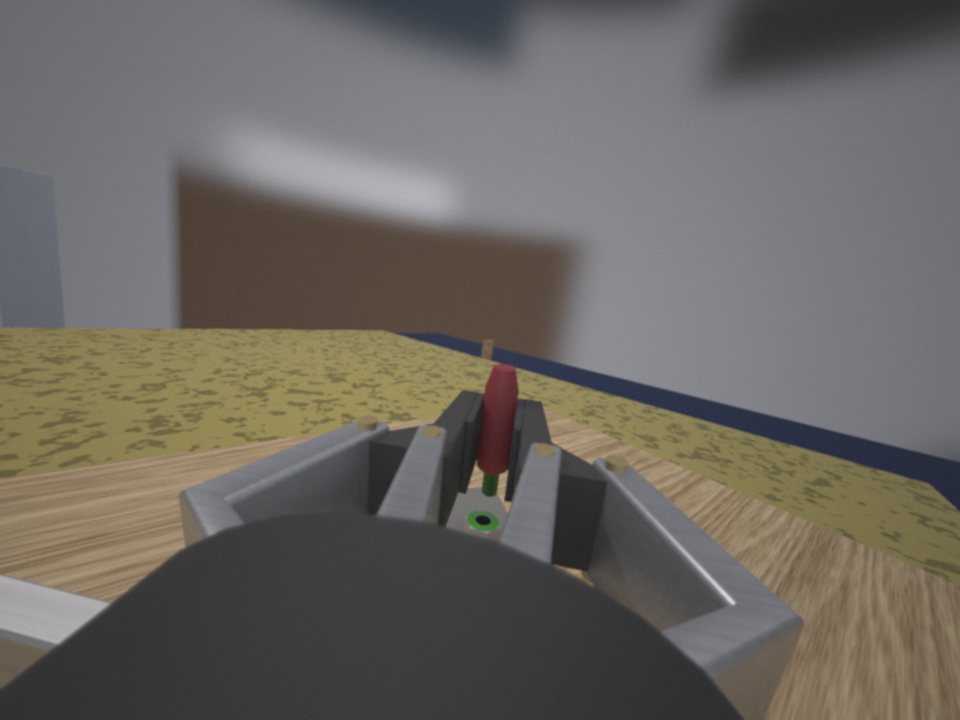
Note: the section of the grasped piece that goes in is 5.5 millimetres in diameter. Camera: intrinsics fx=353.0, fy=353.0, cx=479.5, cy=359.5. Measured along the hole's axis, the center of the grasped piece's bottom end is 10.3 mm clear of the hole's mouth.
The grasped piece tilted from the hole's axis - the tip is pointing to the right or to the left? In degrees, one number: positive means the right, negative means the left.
2
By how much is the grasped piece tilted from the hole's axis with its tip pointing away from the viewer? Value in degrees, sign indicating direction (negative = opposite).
5
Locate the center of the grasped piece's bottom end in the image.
[489, 493]
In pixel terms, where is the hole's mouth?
[483, 520]
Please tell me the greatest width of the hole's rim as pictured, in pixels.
16 px
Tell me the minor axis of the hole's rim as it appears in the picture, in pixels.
10 px
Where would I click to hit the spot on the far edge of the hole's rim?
[483, 515]
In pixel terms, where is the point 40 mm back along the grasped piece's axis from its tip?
[502, 383]
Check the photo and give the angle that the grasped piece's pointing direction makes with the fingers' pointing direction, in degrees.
89°
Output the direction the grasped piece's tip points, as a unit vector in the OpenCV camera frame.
[-0.10, 0.96, 0.26]
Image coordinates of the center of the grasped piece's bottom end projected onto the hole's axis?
[487, 493]
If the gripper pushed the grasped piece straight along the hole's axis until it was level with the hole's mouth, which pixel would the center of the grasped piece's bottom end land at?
[484, 520]
